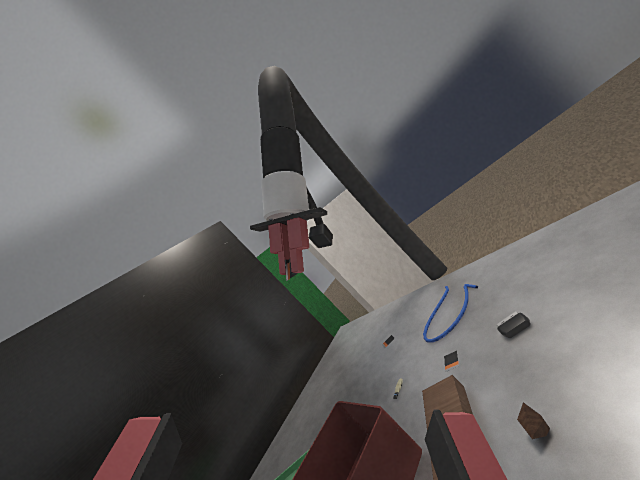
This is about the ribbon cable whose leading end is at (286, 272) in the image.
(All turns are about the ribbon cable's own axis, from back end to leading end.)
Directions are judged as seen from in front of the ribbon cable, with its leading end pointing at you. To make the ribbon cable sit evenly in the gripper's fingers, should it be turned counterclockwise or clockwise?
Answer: Counterclockwise

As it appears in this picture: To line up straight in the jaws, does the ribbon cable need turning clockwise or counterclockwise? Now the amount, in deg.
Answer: Counterclockwise, 16.1 deg

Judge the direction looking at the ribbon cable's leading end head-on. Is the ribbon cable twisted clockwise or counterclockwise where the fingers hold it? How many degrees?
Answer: Clockwise, 16.1 deg
